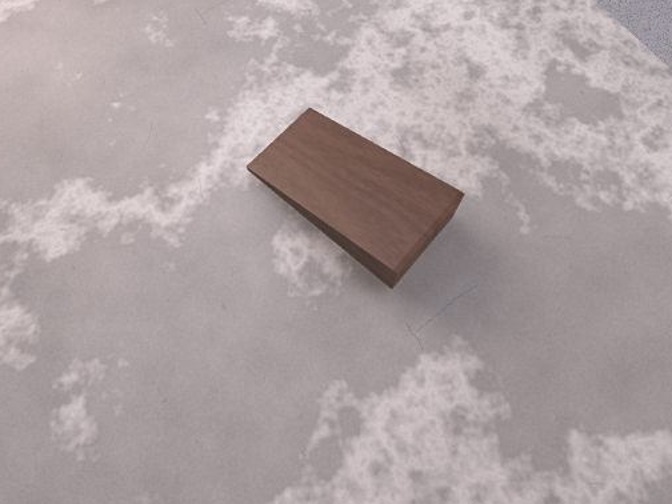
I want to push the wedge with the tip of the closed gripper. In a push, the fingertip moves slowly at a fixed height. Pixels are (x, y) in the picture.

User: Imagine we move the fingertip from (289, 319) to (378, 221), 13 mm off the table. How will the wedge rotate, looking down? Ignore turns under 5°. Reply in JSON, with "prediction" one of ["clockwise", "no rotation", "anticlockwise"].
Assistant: {"prediction": "anticlockwise"}
